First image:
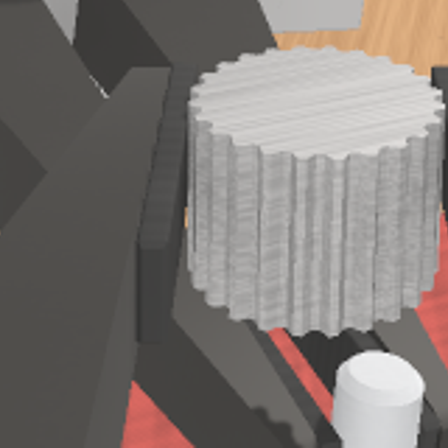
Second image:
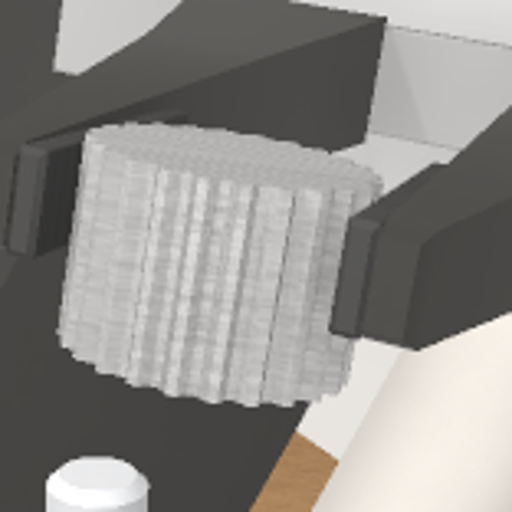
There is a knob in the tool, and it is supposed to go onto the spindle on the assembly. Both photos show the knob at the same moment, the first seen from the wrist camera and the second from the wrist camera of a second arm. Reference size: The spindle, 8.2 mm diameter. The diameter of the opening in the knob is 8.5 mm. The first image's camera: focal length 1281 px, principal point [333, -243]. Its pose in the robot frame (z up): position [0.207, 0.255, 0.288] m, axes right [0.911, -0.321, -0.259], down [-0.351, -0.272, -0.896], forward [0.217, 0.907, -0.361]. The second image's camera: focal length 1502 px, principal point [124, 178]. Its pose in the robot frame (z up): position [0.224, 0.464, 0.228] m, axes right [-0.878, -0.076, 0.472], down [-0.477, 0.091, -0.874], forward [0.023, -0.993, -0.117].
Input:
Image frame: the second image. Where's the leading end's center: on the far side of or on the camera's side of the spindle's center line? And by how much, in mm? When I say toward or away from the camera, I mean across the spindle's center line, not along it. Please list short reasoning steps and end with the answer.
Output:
The second image: leading end at [202, 352], spindle at [97, 473]
The first image: leading end at [312, 259], spindle at [381, 370]
Let g be the gap along the axis, d the offset away from the second image's camera, and s the offset to the right in the second image
s ≈ 8.0 mm
In the second image it looks 9.4 mm out along the axis: 0.91 g + 0.42 d - 0.02 s = 9.4
In the first image it looks 8.1 mm out along the axis: 0.86 g - 0.44 d - 0.25 s = 8.1
Solving: g = 11.1 mm, d = -1.3 mm
Answer: 1.3 mm to the camera's side
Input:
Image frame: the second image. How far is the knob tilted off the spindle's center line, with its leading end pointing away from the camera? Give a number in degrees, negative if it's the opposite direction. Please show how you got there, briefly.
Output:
If it were straight, the knob would be seen about 70° from end-on
It's seen about 73° from end-on
Its tail end leans 73 - 70 = 3° away from the camera, so its leading end points towards the camera
Answer: -3
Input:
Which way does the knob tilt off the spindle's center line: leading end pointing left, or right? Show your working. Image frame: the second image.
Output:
Leading end at [202, 352]
10 mm back along its center line: [222, 229]
If it were straight, that would be at [207, 229]
The difference has a component of 15.0 px right
At about 13.09 px/mm, that's 15.0 / 13.09 = 1.1 mm
Its tail end leans asin(1.1 / 10) = 6° that way, so its leading end points left
Answer: Left
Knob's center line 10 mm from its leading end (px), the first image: [315, 157]
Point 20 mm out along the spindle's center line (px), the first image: [407, 166]
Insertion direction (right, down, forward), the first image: [-0.12, 0.99, 0.09]
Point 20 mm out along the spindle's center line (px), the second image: [103, 235]
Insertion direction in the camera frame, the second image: [-0.03, 0.97, 0.24]
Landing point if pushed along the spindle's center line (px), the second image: [197, 483]
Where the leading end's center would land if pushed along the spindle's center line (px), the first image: [298, 373]
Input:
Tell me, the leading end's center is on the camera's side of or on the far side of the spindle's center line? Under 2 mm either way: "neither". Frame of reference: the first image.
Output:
Camera's side
